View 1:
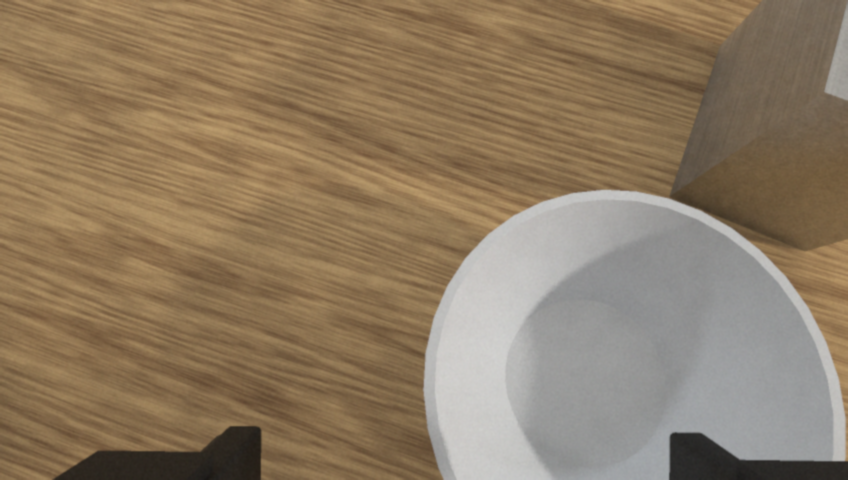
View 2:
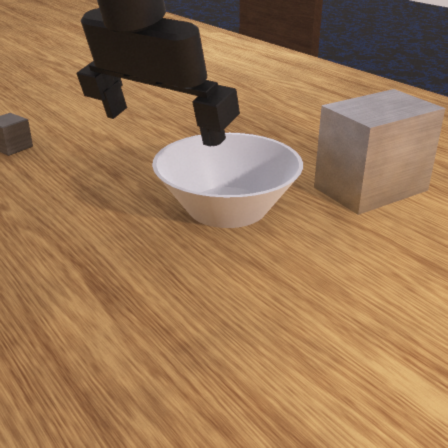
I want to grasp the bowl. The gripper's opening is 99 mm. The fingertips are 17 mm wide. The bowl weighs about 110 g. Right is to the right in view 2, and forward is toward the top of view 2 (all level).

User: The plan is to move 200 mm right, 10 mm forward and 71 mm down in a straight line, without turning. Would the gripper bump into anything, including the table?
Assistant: Yes.
